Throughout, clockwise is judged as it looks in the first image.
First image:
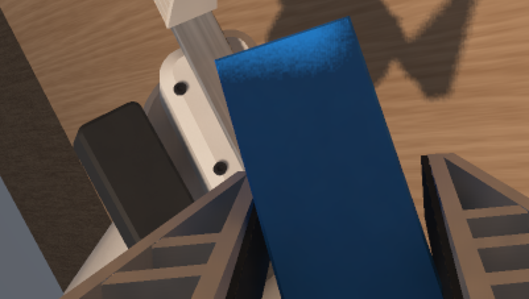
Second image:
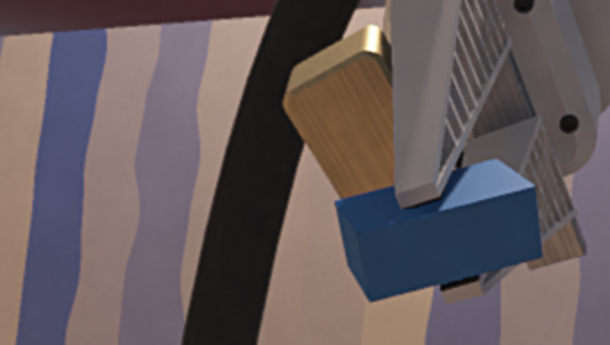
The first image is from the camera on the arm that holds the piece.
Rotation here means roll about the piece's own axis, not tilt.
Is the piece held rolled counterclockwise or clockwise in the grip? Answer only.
counterclockwise

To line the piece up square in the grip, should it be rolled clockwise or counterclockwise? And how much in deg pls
clockwise, 15°
